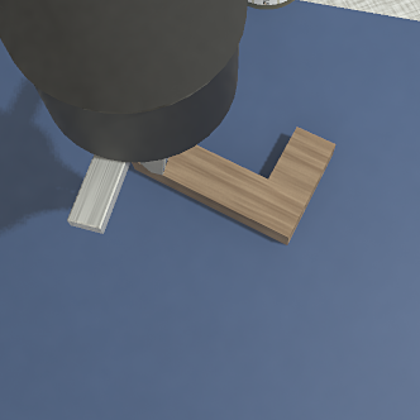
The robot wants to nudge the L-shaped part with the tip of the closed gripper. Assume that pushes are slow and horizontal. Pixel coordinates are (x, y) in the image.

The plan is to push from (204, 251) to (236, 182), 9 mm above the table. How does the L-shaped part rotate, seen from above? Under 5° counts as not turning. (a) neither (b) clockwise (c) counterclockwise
a

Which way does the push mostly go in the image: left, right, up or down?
up
